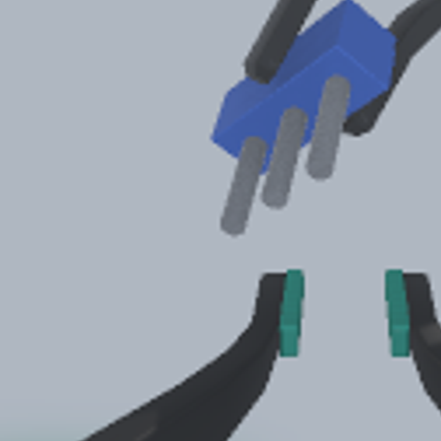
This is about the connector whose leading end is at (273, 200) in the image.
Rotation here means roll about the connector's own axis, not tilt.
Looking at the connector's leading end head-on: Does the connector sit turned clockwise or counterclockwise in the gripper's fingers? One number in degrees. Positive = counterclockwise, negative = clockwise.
-12

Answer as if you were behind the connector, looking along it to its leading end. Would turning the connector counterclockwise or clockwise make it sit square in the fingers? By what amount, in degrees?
Clockwise, 12°

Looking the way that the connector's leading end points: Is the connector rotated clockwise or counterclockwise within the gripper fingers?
Counterclockwise

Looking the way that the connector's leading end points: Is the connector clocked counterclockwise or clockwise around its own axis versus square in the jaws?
Counterclockwise
